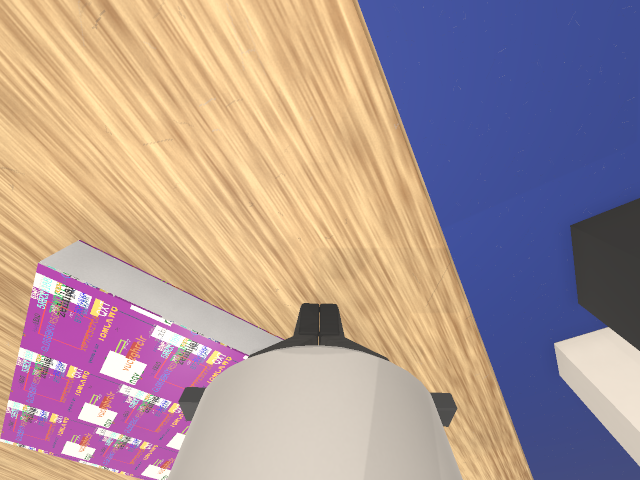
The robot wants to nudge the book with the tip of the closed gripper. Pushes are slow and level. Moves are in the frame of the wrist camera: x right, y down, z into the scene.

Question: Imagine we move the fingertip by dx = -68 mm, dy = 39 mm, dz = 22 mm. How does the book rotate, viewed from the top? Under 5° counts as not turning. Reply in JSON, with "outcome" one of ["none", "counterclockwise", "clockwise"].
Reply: {"outcome": "none"}

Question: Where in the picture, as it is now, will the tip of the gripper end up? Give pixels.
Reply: [208, 365]

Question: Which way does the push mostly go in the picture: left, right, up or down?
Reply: left

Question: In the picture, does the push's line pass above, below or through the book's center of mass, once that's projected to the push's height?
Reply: Through it
